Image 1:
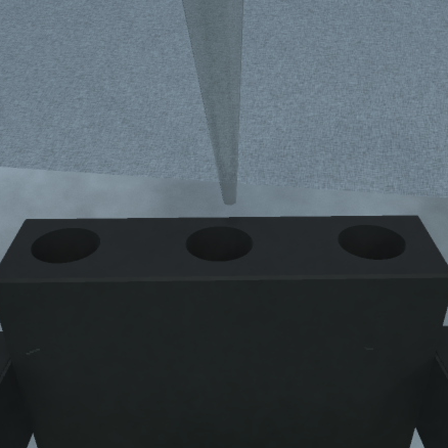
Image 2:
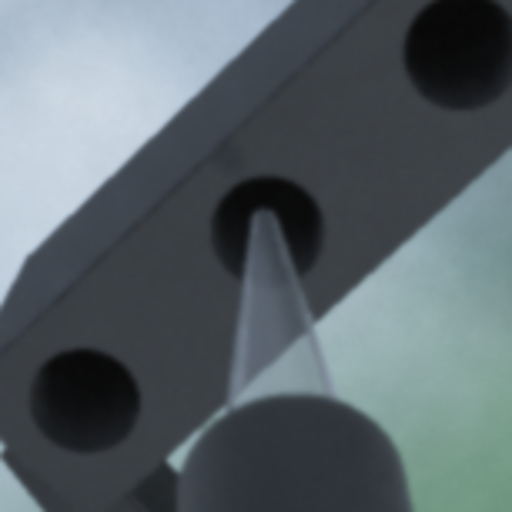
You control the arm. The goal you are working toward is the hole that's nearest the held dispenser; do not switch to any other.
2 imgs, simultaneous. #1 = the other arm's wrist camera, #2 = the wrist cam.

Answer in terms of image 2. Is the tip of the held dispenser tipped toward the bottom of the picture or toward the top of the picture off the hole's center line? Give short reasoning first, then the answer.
Tip at (264,220)
50 mm back along its center line: (289,468)
If it were straight, that would be at (252,376)
The difference has a component of 94.9 px toward the bottom of the picture
At about 11.85 px/mm, that's 94.9 / 11.85 = 8.0 mm
Its tail end leans asin(8.0 / 50) = 9° that way, so its tip points toward the top of the picture
Answer: Up

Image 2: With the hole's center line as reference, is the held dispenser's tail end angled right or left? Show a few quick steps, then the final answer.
Tip at (264,220)
50 mm back along its center line: (289,468)
If it were straight, that would be at (252,376)
The difference has a component of 36.5 px right
At about 12.64 px/mm, that's 36.5 / 12.64 = 2.9 mm
Its tail end leans asin(2.9 / 50) = 3° that way, so its tip points left
Answer: Right

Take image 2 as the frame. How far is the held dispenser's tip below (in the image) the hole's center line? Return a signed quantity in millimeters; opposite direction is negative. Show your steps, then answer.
Tip at (264,220), hole at (267,232)
Gap along the axis ≈ 7.4 mm
Pushed straight in, it lands at (265,203)
Its miss has a component of 28.4 px toward the top of the picture
Scale that way ≈ 9.06 px/mm
Offset = 28.4 / 9.06 = 3.1 mm
Answer: -3.1
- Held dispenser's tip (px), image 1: (229,201)
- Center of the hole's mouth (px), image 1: (219,243)
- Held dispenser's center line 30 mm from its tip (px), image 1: (215,32)
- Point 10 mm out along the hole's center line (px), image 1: (218,194)
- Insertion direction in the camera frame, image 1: [0.00, 0.82, 0.57]
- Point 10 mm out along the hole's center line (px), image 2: (266,256)
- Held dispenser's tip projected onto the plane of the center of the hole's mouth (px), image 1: (230,236)
